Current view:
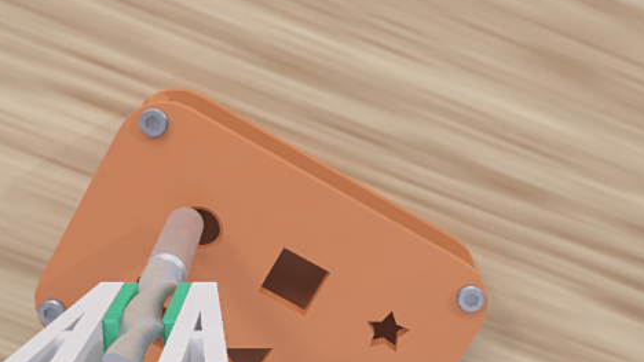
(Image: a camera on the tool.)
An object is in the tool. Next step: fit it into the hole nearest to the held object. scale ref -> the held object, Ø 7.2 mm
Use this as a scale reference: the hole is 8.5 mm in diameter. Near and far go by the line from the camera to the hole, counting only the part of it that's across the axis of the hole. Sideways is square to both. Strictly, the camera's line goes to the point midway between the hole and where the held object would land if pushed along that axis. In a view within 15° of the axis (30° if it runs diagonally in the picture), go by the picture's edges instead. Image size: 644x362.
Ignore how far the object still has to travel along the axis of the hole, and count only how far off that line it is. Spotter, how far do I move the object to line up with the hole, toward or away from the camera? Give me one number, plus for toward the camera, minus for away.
-2.0 mm

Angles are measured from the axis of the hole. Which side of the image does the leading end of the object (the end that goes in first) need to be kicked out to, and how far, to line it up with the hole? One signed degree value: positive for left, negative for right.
-1.5°

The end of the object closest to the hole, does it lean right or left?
It leans left.

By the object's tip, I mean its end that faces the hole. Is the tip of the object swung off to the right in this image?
No.

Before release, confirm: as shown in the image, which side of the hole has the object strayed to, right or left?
Left

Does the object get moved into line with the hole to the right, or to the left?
right
